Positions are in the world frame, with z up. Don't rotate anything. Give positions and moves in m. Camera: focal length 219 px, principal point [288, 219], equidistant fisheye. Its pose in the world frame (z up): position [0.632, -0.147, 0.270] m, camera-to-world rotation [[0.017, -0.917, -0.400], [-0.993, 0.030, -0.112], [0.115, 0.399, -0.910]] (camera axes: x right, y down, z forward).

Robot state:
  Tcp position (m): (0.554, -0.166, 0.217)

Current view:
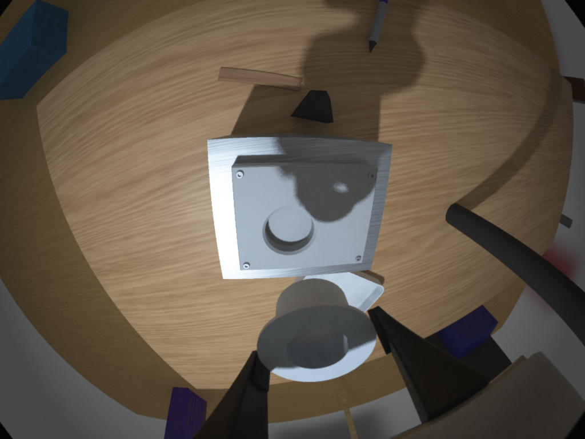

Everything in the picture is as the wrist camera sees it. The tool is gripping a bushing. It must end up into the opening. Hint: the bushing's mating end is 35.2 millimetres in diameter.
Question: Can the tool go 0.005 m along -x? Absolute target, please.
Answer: (0.549, -0.166, 0.217)
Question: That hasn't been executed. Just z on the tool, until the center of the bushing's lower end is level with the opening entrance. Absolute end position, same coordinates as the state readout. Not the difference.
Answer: (0.554, -0.166, 0.149)
